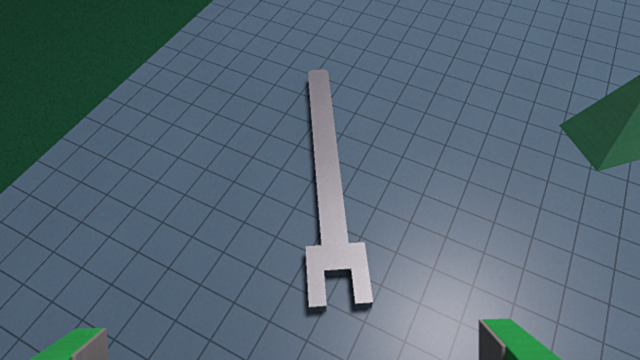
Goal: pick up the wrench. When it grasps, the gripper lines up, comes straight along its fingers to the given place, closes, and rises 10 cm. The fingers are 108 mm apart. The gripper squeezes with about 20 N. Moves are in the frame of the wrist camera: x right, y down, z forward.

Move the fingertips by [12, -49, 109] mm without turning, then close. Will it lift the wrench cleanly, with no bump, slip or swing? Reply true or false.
true

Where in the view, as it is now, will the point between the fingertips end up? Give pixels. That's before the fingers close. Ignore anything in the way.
[327, 178]

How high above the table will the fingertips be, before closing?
9 mm
